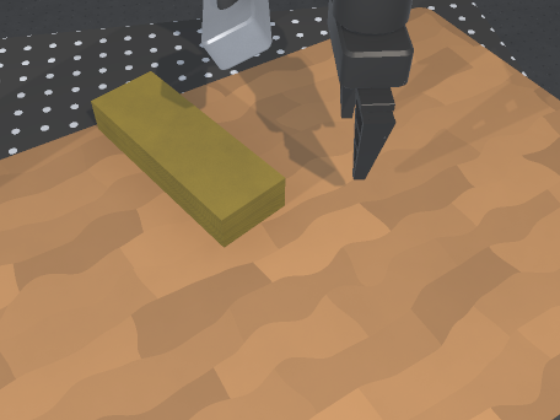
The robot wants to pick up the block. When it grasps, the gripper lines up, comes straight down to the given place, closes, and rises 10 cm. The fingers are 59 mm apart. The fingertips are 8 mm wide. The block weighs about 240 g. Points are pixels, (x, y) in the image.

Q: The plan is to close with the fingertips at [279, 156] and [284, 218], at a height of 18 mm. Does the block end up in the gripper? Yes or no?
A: No
